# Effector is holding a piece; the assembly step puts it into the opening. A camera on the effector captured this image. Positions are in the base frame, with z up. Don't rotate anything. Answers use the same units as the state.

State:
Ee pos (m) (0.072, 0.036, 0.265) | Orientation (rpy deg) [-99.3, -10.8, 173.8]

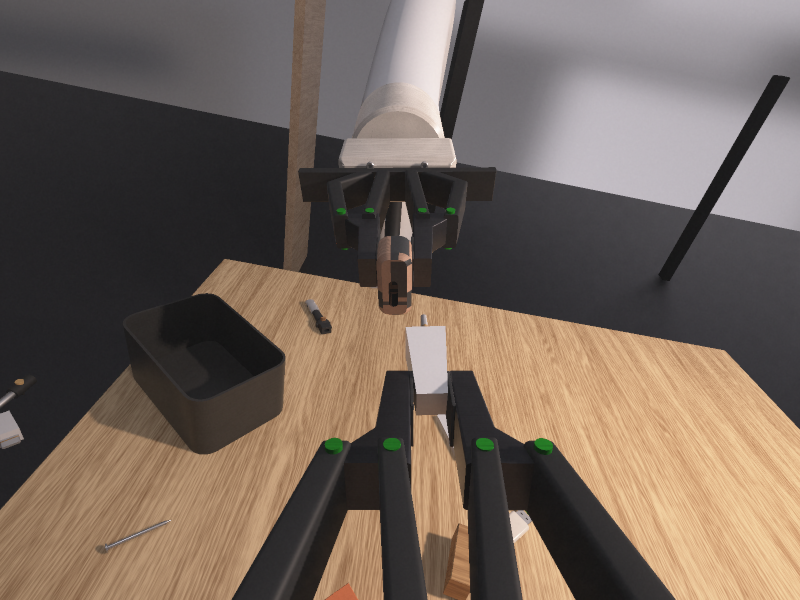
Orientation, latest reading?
[-99.3, -10.8, 173.8]
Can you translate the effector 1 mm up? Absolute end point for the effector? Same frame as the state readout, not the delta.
(0.072, 0.036, 0.266)
